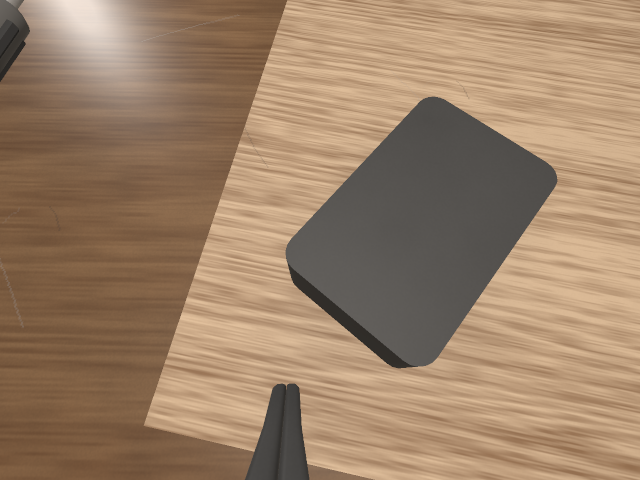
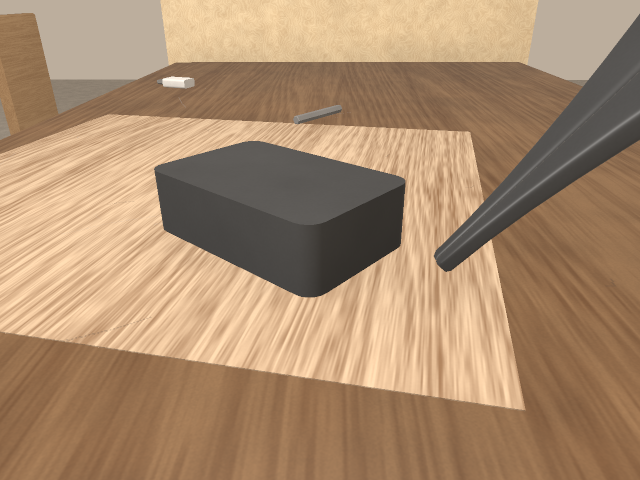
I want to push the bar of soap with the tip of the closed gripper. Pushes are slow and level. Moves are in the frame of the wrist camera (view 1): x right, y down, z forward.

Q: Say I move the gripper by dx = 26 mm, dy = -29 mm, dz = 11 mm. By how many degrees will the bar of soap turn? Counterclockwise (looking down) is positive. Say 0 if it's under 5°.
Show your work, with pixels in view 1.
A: The push goes from [286, 388] to [361, 295].
In view 1, it goes mostly up.
The center of mass is at [417, 227].
The push's line passes through the center of mass.
Pushing up, through the center of mass, slides it with almost no turn.
Answer: 0
